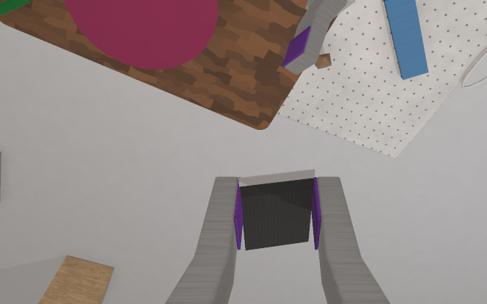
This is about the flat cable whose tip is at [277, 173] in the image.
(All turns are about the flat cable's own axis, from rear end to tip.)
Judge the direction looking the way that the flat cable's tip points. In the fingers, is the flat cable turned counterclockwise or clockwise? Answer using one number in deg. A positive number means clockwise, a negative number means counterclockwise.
9
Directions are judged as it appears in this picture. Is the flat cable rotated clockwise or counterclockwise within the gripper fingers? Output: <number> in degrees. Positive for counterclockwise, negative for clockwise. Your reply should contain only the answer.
9
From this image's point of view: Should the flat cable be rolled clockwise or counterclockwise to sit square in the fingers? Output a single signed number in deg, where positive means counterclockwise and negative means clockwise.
-9
